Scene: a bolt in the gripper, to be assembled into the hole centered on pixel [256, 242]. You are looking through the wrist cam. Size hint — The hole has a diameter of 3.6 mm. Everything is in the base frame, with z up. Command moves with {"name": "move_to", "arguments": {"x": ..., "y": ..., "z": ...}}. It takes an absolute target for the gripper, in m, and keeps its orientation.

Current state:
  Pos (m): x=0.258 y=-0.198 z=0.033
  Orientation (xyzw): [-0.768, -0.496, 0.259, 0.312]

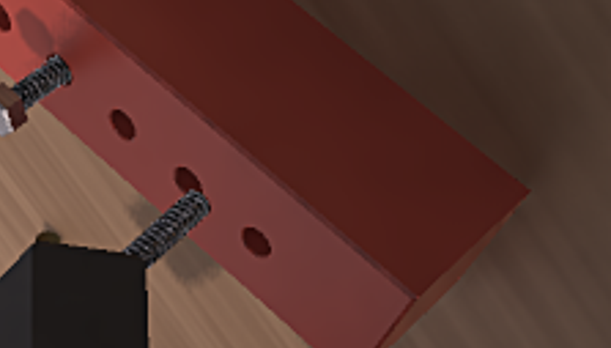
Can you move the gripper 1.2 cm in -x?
{"name": "move_to", "arguments": {"x": 0.246, "y": -0.198, "z": 0.033}}

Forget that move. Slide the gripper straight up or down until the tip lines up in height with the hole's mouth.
{"name": "move_to", "arguments": {"x": 0.258, "y": -0.198, "z": 0.028}}
